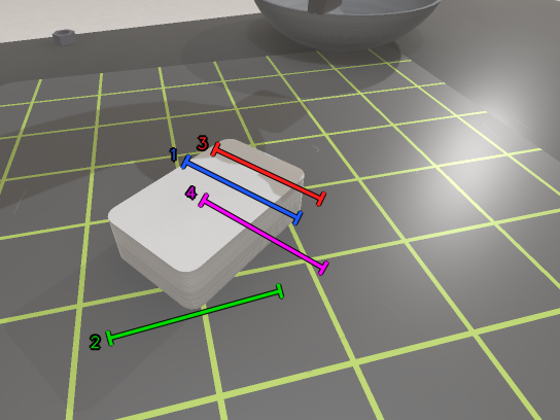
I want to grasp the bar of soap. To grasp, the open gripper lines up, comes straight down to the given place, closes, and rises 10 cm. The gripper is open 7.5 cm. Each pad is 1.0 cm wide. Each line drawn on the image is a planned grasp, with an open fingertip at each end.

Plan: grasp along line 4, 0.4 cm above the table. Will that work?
No.
